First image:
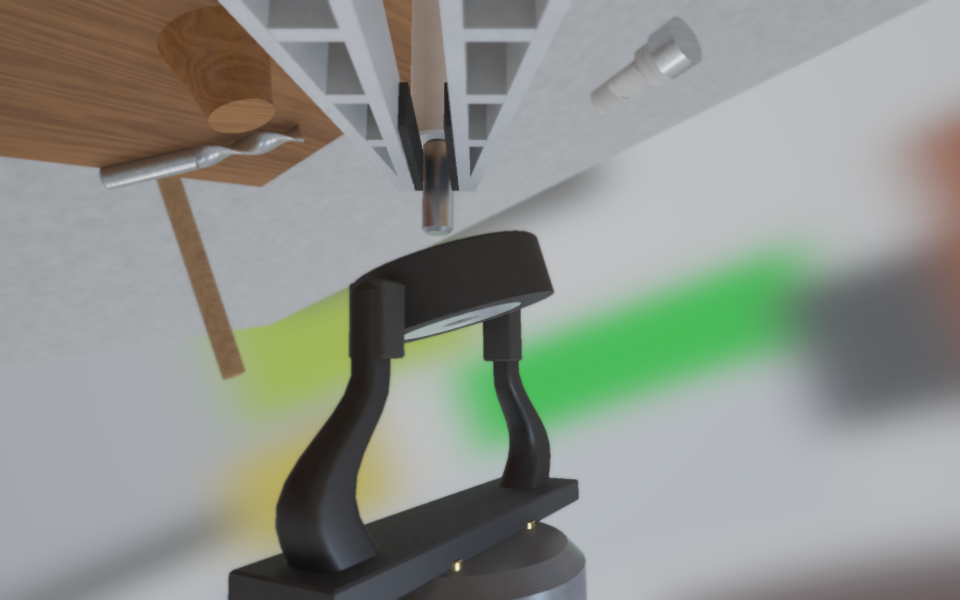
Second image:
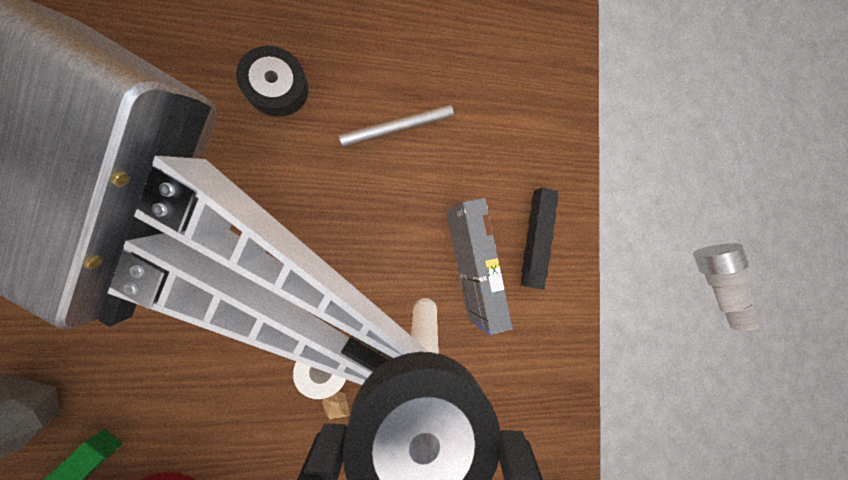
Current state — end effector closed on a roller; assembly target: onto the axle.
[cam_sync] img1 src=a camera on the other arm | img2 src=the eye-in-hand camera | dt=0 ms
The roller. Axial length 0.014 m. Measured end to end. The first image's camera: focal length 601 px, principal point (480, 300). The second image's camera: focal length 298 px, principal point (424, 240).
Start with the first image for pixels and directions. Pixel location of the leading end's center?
(443, 263)
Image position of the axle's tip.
(437, 233)
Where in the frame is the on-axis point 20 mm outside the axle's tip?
(437, 316)
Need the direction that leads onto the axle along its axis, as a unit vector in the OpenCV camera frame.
[0.00, -0.99, 0.11]
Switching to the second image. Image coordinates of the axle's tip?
(421, 406)
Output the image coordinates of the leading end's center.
(419, 419)
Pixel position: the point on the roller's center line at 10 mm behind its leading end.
(422, 439)
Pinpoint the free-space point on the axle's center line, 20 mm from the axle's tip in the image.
(419, 459)
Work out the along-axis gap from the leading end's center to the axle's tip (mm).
8
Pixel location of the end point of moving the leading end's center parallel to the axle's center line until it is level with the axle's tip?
(420, 401)
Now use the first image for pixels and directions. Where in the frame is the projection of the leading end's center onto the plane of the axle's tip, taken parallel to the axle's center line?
(443, 232)
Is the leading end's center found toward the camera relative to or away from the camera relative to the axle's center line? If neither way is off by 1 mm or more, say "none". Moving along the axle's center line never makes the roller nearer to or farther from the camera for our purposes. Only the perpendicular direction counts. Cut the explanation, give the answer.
Toward
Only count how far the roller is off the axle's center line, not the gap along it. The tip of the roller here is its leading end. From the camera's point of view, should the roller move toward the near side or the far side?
Toward the far side.
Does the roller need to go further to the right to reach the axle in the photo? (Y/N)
N
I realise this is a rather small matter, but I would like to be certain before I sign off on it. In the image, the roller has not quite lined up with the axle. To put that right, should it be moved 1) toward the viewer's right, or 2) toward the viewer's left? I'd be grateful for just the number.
2
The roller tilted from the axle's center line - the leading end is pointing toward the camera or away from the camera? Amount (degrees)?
1° away
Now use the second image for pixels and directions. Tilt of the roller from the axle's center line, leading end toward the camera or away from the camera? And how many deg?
15° away
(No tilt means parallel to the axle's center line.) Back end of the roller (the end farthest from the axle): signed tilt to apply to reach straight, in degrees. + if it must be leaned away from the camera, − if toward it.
15°
